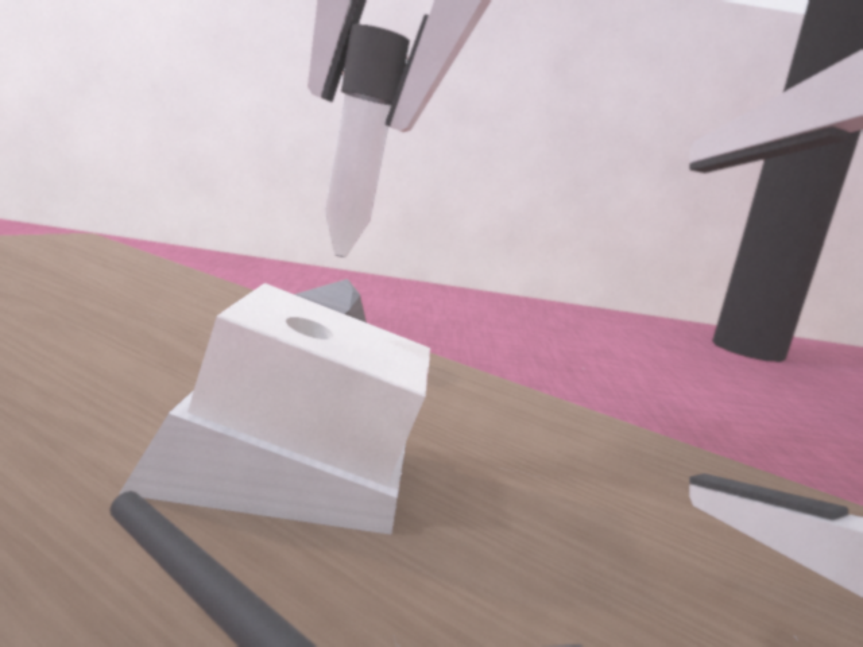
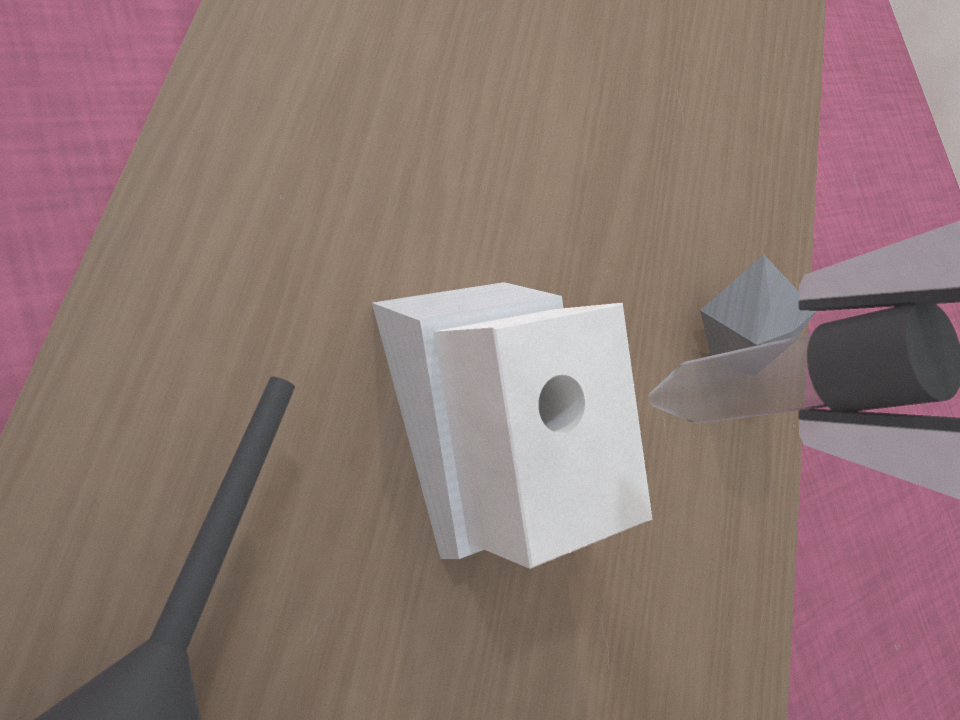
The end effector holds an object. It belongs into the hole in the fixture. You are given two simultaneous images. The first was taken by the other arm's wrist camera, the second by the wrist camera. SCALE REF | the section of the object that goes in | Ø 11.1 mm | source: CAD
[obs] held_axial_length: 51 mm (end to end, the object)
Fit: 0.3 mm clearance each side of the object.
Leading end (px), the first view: (340, 256)
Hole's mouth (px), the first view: (309, 327)
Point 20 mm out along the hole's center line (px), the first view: (337, 249)
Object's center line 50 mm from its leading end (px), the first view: (380, 38)
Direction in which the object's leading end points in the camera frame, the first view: [-0.22, 0.95, 0.23]
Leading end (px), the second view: (653, 399)
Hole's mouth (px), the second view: (562, 403)
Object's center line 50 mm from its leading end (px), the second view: (928, 351)
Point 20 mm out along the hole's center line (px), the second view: (631, 409)
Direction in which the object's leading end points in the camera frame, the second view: [-0.52, 0.17, 0.84]
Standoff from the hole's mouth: 1.70 cm
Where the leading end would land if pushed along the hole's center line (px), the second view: (594, 395)
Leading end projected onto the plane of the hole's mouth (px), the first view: (317, 318)
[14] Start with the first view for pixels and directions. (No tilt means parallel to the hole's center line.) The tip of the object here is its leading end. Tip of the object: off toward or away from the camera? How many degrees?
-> Toward, 3°
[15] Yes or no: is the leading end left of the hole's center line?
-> No
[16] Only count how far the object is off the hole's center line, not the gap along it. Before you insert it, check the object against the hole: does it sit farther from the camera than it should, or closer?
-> Farther
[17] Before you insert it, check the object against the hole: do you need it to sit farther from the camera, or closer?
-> Closer
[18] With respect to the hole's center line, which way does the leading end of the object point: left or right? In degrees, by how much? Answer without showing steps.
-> Right, 9 degrees
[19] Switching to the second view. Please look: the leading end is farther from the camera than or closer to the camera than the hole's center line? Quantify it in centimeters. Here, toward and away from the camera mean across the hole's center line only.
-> Farther, 0.83 cm
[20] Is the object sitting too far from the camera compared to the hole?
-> Yes
